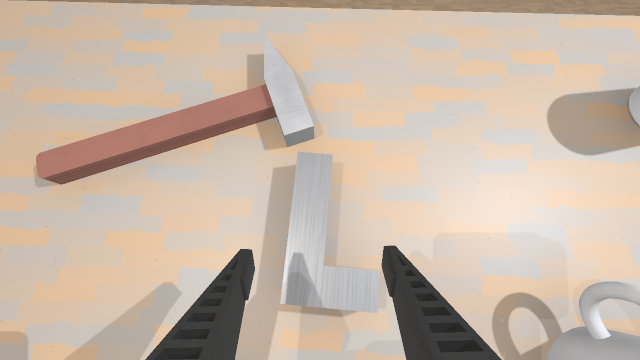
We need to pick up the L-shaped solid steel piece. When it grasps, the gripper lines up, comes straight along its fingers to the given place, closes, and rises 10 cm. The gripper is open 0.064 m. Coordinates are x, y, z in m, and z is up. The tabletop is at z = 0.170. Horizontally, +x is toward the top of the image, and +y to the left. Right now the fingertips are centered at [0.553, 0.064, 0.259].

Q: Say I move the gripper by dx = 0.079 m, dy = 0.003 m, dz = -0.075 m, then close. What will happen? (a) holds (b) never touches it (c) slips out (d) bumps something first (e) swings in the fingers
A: e

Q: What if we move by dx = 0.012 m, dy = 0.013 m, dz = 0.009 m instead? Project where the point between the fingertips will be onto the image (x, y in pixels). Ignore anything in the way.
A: [290, 230]

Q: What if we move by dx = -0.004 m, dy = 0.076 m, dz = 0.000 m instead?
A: [163, 266]
